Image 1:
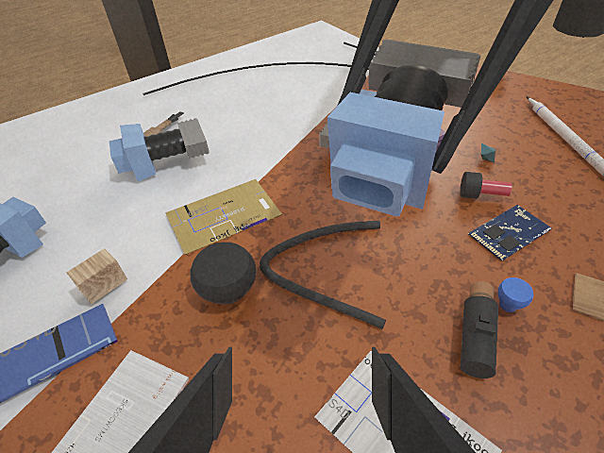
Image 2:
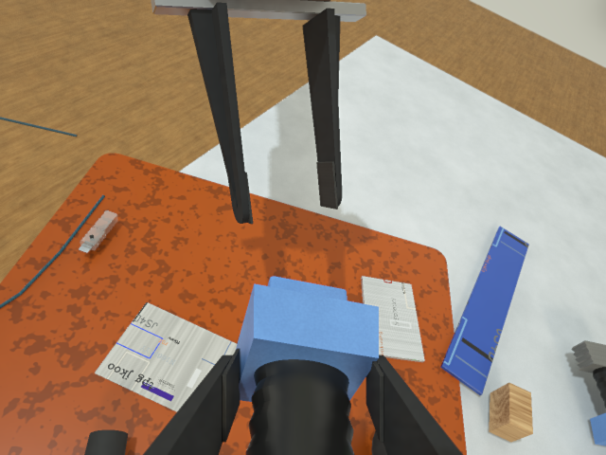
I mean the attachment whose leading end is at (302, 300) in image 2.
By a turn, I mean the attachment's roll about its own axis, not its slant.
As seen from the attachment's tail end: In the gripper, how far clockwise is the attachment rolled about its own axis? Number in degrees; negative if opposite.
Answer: 15
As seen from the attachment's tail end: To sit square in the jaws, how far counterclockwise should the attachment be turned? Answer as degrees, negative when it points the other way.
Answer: 15
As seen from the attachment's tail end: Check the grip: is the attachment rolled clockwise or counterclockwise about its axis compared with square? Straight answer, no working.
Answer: Clockwise
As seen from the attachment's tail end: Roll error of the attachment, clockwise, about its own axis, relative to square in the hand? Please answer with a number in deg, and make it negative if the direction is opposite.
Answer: 15
